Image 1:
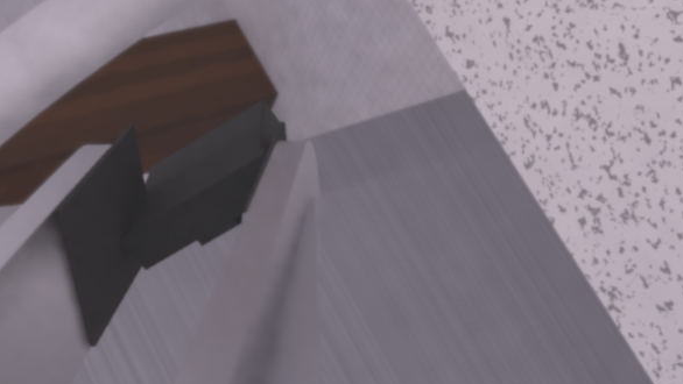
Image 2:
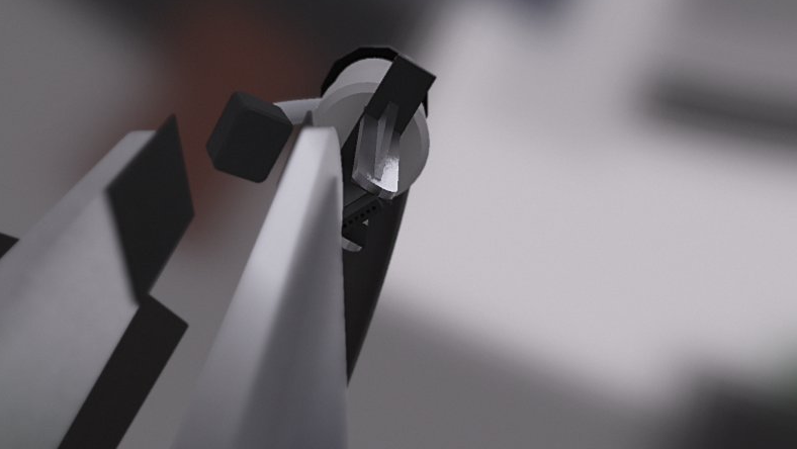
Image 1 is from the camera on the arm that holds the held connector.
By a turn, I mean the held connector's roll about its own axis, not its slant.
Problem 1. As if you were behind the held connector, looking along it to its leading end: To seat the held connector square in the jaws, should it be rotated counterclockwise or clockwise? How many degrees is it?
Clockwise, 28°
